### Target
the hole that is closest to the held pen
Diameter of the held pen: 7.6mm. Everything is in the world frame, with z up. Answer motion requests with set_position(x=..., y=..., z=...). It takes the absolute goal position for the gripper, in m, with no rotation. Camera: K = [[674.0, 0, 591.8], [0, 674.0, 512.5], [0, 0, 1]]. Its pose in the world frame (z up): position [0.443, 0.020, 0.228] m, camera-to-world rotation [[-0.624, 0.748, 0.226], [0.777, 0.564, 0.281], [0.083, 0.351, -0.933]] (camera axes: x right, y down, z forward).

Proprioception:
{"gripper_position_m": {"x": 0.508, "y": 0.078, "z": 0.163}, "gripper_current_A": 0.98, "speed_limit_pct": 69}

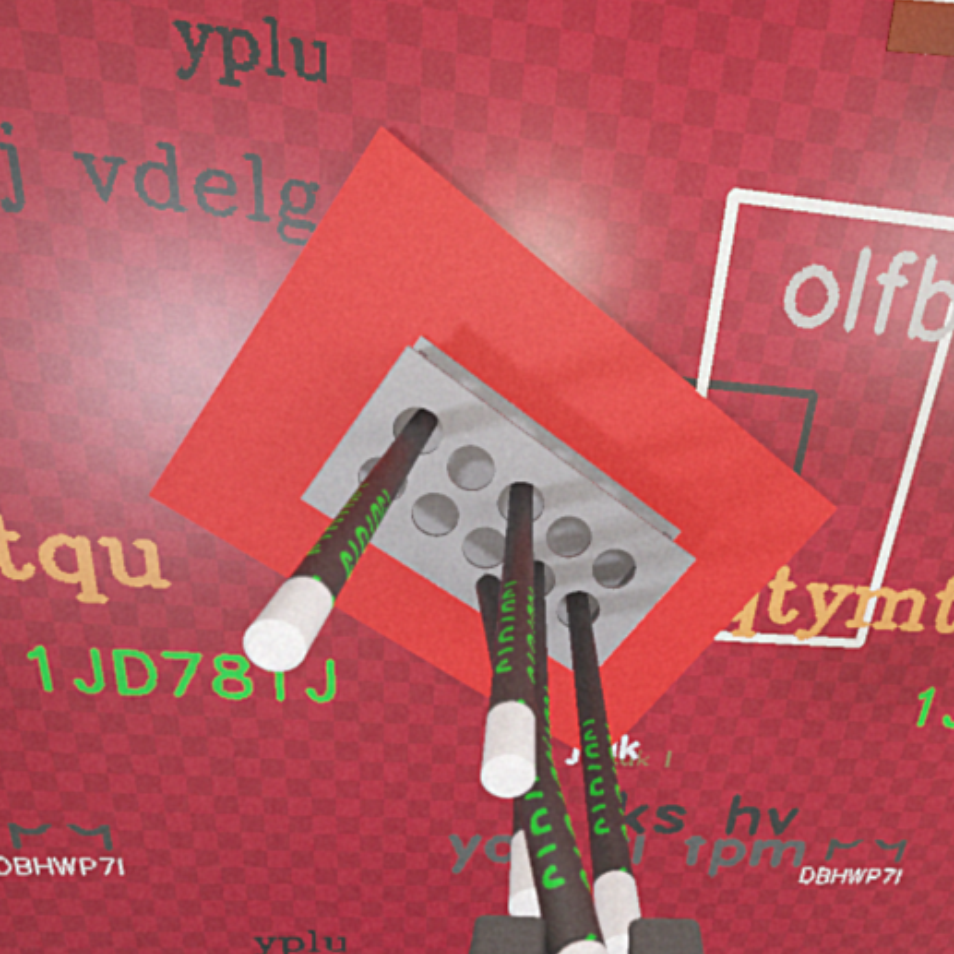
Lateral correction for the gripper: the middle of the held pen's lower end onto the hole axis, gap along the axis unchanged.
set_position(x=0.505, y=0.075, z=0.163)
